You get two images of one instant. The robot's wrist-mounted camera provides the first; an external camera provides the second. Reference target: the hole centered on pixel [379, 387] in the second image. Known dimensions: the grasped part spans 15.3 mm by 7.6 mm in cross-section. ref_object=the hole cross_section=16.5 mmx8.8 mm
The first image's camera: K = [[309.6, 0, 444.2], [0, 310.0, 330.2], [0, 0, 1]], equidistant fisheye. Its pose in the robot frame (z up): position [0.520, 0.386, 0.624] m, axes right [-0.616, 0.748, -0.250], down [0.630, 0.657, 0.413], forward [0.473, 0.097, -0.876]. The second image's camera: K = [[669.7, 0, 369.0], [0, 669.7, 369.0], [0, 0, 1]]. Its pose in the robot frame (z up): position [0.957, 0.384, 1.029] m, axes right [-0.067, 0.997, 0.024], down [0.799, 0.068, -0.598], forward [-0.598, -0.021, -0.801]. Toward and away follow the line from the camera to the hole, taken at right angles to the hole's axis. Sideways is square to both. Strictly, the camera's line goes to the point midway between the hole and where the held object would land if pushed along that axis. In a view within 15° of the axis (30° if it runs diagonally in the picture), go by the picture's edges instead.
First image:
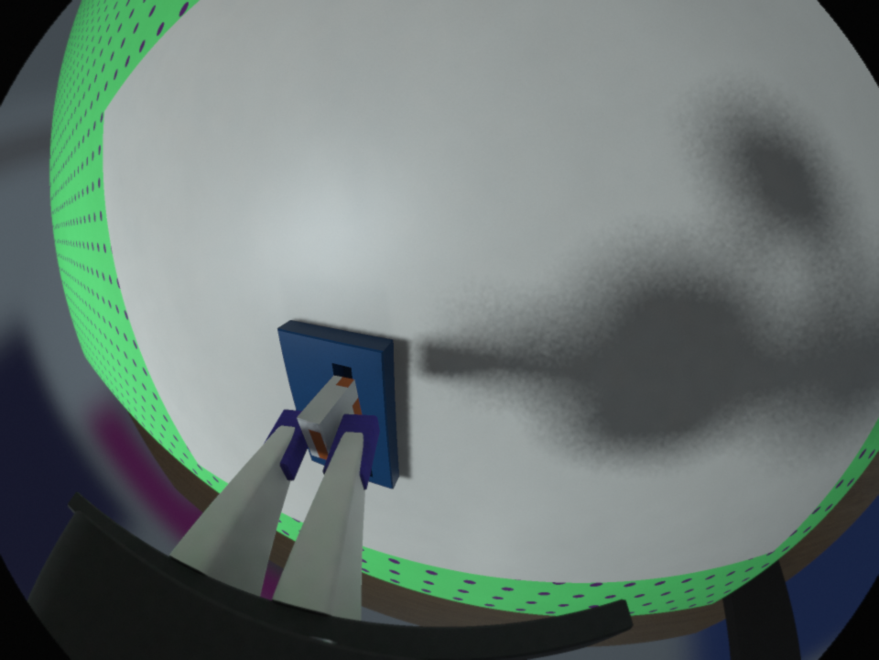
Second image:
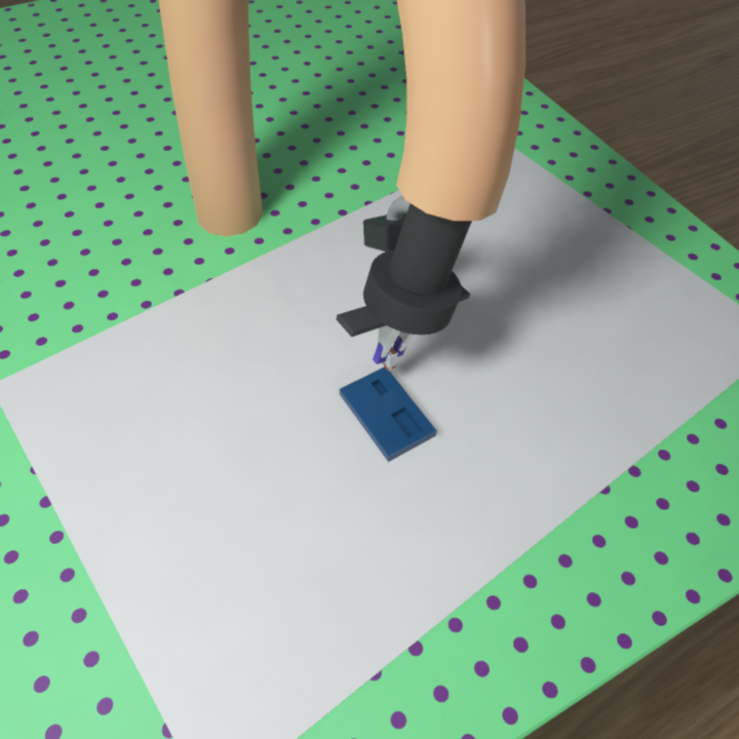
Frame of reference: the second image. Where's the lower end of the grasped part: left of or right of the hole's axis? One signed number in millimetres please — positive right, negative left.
5

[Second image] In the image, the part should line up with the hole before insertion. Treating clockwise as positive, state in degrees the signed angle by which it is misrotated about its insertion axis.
-3°

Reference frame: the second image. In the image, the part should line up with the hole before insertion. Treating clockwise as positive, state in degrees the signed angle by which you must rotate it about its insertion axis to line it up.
+3°

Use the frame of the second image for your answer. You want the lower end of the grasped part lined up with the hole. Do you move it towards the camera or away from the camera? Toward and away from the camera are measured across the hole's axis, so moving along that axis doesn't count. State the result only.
Towards

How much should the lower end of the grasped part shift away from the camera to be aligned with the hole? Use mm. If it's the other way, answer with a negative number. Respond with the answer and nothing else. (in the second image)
-15

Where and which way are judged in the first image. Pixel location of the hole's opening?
[343, 382]

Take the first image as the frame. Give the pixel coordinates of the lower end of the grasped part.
[348, 396]

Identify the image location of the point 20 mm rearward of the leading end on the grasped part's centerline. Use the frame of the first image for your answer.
[316, 438]

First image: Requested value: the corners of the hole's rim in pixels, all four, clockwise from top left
[331, 362], [351, 367], [355, 401], [337, 396]

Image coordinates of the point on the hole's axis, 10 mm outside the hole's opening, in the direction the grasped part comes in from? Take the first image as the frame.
[330, 397]

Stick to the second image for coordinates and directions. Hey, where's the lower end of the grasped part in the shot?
[386, 363]

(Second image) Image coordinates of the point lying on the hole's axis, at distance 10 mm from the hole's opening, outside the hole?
[380, 380]

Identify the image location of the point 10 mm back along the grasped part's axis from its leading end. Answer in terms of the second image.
[387, 357]

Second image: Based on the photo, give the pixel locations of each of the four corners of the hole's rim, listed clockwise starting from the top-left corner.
[370, 383], [379, 378], [389, 391], [380, 396]

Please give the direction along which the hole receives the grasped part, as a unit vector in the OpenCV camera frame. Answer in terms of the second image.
[-0.02, 0.60, 0.80]

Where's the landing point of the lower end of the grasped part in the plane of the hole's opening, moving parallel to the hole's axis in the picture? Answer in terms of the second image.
[386, 374]

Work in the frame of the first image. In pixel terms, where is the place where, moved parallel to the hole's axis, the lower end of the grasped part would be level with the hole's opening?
[370, 370]
